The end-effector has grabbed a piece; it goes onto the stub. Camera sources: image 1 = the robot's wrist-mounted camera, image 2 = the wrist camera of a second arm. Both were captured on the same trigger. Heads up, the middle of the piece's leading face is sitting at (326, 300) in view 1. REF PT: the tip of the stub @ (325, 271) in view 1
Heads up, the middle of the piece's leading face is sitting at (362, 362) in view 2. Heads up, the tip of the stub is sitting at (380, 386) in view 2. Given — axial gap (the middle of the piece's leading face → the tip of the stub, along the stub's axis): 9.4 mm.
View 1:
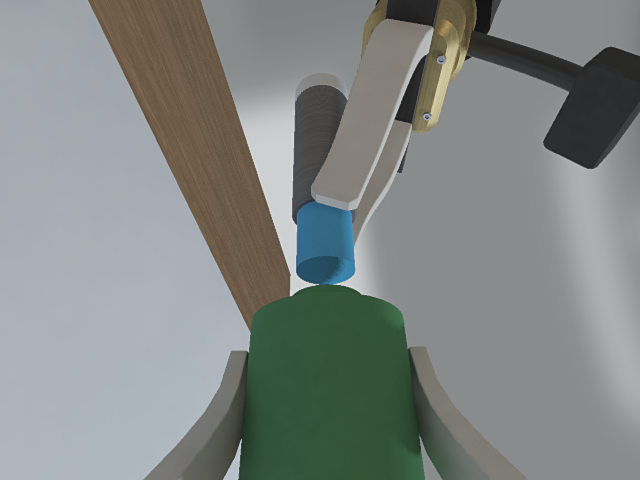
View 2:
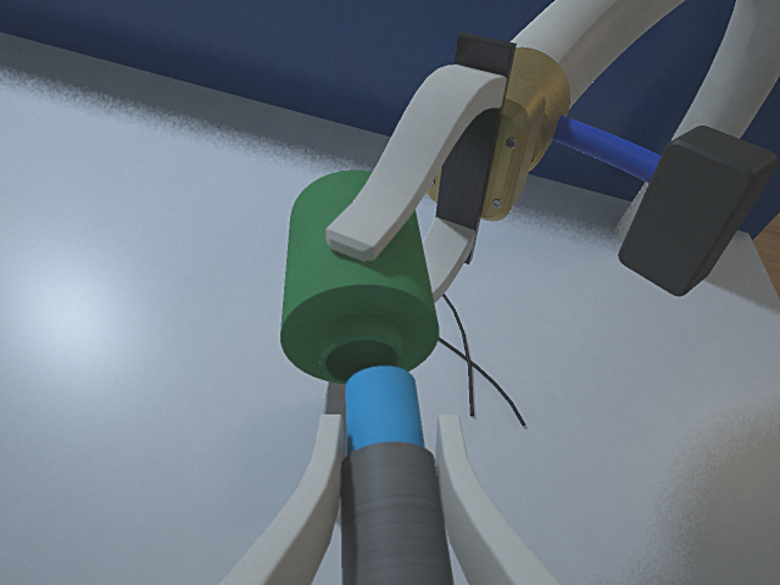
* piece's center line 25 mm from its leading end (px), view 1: (328, 369)
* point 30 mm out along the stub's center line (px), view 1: (327, 351)
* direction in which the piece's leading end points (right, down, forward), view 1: [-0.01, -0.84, 0.55]
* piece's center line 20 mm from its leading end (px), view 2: (359, 316)
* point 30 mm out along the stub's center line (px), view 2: (374, 314)
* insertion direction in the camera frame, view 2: [0.09, 0.72, -0.69]
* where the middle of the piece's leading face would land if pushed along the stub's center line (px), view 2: (363, 387)
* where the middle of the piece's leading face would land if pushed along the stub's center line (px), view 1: (326, 278)
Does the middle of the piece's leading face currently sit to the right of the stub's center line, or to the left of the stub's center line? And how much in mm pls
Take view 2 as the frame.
5.3 mm left
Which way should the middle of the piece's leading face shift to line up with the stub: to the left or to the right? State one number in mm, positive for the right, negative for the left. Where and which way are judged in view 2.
+5.3
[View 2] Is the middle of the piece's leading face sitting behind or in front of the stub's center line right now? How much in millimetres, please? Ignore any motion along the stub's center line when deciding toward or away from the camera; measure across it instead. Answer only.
0.4 mm in front
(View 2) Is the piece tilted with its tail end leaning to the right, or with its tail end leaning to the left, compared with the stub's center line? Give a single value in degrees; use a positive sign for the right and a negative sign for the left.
0
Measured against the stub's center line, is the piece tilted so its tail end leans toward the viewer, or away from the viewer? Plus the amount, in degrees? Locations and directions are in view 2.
0°
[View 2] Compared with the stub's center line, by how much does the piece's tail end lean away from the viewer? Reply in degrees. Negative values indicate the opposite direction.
0
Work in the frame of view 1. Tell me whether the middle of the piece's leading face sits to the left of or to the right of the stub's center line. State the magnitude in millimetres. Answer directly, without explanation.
0.1 mm right
